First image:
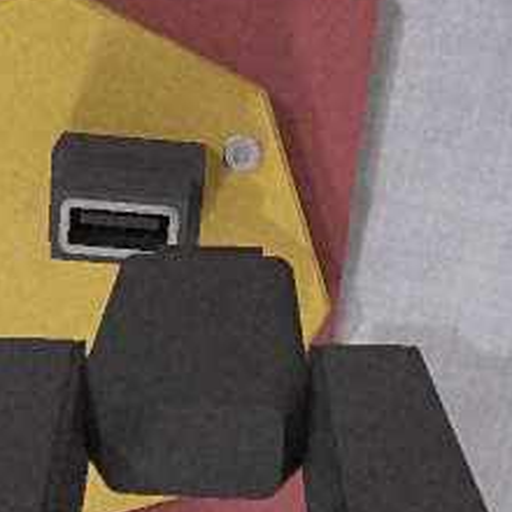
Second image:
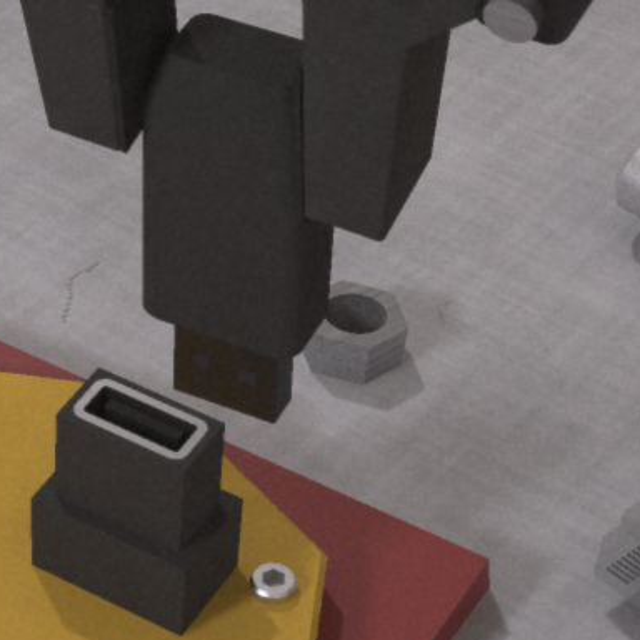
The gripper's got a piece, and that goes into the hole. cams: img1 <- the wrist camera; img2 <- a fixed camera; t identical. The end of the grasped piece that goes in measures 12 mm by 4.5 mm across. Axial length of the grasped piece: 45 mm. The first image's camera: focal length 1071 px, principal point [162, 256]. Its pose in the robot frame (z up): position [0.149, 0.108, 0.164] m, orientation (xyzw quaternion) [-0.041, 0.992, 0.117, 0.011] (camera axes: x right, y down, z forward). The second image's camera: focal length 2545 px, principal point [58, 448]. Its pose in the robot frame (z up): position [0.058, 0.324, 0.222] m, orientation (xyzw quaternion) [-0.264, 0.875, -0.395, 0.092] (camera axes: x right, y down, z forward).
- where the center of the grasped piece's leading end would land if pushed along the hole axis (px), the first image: [209, 238]
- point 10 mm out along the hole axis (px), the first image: [111, 254]
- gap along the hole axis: 9.8 mm
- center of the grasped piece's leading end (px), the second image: [232, 395]
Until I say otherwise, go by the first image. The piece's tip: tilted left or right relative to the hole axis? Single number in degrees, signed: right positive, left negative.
2
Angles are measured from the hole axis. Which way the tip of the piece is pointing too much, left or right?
It points too much to the right.
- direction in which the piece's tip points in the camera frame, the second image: [0.02, 0.71, 0.71]
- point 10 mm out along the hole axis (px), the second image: [142, 354]
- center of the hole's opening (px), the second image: [140, 418]
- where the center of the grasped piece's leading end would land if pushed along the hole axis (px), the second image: [227, 458]
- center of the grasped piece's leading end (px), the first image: [209, 263]
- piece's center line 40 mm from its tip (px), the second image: [242, 92]
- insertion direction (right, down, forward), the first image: [0.04, -0.31, 0.95]
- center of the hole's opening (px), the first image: [118, 229]
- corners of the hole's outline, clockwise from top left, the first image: [69, 206], [170, 215], [167, 252], [67, 244]
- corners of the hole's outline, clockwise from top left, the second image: [104, 384], [199, 427], [177, 453], [81, 410]
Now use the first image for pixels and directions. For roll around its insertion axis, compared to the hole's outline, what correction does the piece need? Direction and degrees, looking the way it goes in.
Clockwise 4°
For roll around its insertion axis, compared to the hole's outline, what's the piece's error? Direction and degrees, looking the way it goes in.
Counterclockwise 4°
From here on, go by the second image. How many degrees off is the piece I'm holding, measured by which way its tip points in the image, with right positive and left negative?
2°
